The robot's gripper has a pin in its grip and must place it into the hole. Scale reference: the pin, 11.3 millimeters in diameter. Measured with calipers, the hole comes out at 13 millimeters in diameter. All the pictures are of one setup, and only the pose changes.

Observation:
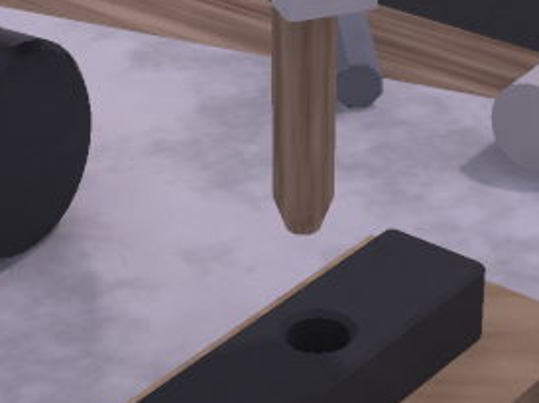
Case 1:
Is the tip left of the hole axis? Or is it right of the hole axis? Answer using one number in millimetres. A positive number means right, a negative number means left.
-3

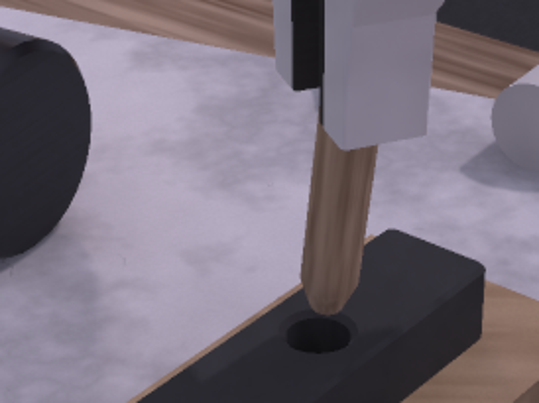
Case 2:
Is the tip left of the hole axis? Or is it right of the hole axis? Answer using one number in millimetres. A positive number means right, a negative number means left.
2

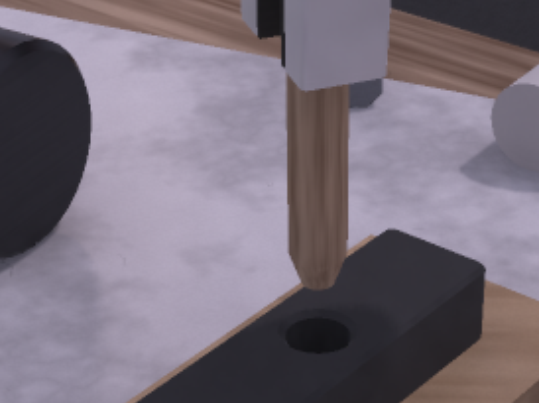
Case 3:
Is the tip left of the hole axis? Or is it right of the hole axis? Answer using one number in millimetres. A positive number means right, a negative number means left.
0
